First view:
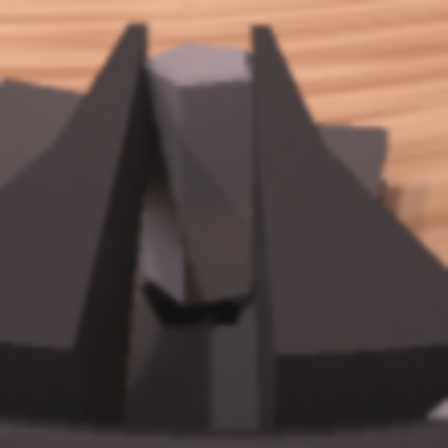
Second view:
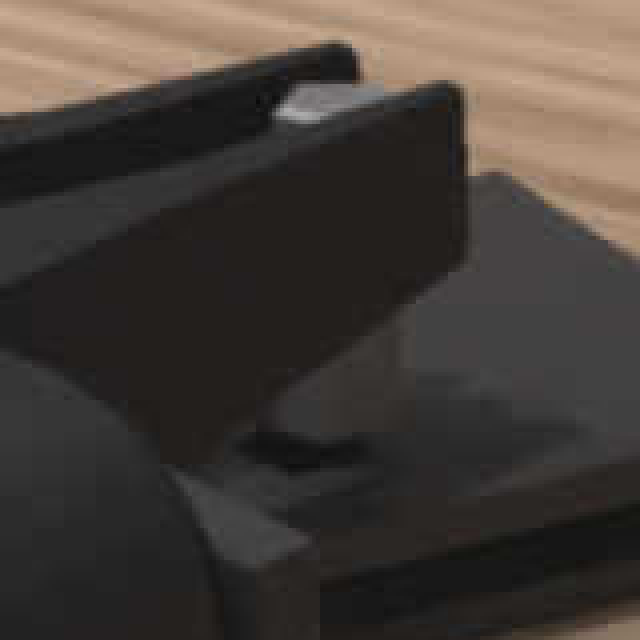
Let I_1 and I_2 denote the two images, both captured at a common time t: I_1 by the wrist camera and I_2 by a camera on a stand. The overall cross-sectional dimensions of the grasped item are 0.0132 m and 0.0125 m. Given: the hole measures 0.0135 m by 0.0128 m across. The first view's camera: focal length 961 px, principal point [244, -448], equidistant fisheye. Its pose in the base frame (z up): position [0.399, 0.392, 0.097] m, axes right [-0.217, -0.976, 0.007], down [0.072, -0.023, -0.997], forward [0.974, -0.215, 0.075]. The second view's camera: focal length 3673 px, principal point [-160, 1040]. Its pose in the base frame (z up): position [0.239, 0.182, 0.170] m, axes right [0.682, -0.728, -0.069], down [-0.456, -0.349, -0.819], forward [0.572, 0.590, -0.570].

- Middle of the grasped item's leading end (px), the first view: [203, 280]
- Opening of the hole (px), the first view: [198, 295]
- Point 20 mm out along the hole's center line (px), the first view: [196, 168]
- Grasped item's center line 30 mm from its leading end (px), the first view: [201, 67]
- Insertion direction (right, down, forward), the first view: [-0.01, 1.00, -0.08]
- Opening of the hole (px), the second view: [306, 440]
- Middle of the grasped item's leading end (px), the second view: [320, 422]
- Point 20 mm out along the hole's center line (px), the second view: [306, 242]
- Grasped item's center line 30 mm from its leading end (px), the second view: [344, 111]
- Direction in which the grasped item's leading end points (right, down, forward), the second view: [0.00, 0.85, 0.53]
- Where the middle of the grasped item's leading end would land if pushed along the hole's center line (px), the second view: [320, 438]
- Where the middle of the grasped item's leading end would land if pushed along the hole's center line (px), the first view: [203, 289]
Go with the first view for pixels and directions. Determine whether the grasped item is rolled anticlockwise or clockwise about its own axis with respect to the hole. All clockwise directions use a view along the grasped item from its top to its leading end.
Anticlockwise
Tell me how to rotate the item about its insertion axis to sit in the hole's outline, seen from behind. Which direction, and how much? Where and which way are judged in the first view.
Clockwise, 14 degrees
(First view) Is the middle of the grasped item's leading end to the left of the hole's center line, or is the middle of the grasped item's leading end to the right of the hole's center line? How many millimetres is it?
Right, 0.6 mm
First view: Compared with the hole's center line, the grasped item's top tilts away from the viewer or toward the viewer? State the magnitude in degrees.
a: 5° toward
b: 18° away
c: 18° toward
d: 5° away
d
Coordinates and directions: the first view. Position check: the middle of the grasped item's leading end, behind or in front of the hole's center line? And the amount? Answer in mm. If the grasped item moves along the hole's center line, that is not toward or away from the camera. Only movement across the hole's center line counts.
Behind, 1.2 mm
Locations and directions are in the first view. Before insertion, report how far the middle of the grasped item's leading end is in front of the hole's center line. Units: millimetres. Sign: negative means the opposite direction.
-1.2
